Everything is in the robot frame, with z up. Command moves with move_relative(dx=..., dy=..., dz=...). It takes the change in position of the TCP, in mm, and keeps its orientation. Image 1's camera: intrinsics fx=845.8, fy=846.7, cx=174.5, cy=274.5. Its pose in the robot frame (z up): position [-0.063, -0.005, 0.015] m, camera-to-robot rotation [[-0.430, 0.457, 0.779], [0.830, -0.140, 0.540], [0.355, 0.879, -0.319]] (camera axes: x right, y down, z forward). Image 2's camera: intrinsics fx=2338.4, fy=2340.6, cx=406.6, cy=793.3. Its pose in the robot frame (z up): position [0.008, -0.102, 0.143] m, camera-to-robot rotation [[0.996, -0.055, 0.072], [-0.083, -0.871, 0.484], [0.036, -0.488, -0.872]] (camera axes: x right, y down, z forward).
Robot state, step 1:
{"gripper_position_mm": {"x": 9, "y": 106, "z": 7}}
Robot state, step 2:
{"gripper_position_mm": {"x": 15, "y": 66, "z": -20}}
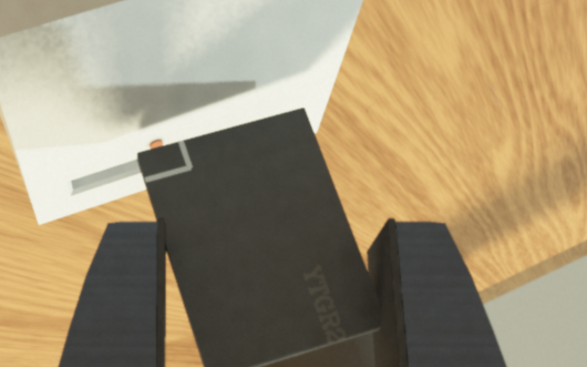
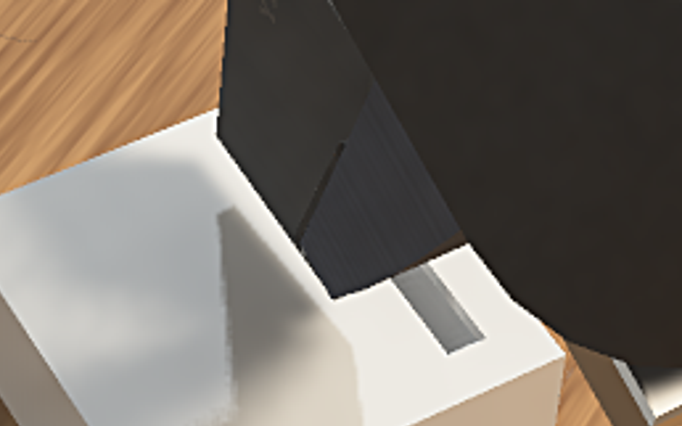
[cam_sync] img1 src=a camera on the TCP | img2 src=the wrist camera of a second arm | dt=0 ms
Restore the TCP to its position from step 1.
move_relative(dx=-6, dy=40, dz=27)
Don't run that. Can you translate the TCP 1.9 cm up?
move_relative(dx=0, dy=0, dz=19)
